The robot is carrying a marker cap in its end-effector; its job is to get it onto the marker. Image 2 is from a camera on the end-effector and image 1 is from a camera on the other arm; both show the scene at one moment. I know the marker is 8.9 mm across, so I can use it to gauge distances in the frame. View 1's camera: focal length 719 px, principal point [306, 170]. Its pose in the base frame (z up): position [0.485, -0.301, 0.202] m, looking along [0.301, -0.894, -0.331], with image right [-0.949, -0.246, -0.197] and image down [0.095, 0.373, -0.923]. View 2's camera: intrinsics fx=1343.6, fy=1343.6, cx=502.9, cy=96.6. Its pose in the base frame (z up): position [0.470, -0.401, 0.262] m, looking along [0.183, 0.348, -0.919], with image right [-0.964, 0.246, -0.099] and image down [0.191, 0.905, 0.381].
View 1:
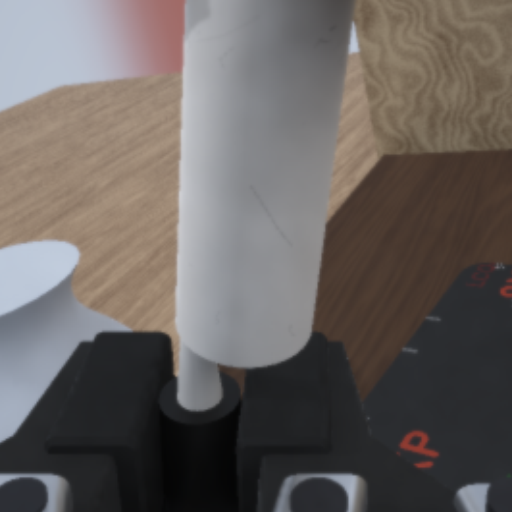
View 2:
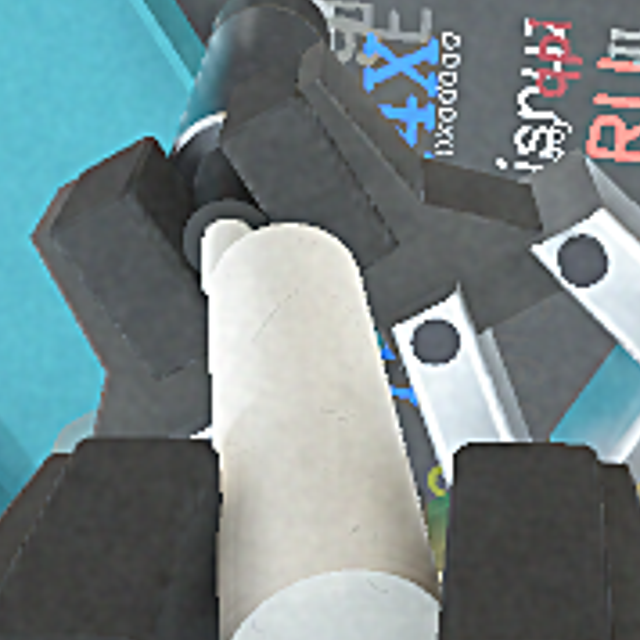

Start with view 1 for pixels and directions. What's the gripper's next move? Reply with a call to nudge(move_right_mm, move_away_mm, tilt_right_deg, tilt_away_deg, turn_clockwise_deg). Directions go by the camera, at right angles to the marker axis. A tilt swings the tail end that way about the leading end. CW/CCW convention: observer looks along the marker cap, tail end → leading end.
nudge(-4.5, 3.1, -5, 4, 0)
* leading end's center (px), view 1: [244, 323]
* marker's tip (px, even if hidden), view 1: [195, 323]
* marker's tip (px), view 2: [219, 286]
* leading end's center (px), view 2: [285, 290]
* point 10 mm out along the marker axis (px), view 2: [206, 347]
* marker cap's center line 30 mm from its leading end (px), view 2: [318, 516]
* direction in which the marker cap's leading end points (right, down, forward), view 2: [-0.22, -0.33, 0.92]
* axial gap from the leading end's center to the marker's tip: 1.7 mm
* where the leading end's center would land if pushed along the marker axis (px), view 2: [286, 281]
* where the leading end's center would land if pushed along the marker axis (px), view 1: [244, 338]
